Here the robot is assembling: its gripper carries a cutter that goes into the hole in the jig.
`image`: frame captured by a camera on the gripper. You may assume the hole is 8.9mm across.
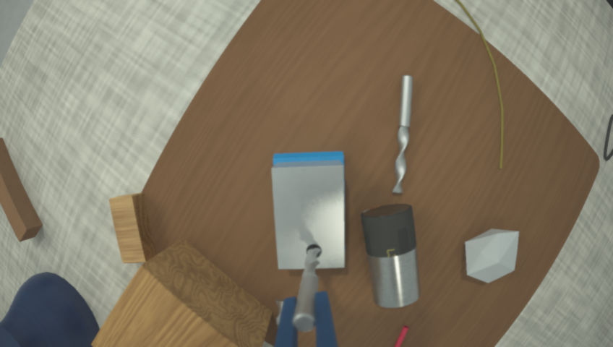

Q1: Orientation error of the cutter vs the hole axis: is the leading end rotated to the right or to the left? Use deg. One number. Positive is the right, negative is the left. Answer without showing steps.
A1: 2

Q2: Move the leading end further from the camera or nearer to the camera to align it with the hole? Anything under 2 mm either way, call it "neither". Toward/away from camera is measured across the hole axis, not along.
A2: neither

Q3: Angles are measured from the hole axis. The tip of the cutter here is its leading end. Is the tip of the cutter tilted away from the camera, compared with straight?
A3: Yes

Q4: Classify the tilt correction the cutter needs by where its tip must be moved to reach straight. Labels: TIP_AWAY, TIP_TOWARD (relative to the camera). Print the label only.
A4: TIP_TOWARD
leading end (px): (313, 251)
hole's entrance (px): (313, 251)
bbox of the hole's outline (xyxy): [306, 244, 321, 258]
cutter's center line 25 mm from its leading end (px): (311, 267)
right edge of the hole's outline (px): (321, 251)
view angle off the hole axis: 23°
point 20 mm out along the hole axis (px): (313, 265)
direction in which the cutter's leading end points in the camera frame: [0.07, -0.09, 0.99]
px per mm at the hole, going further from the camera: 1.5
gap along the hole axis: 1.8 mm
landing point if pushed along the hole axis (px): (313, 249)
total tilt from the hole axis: 4°
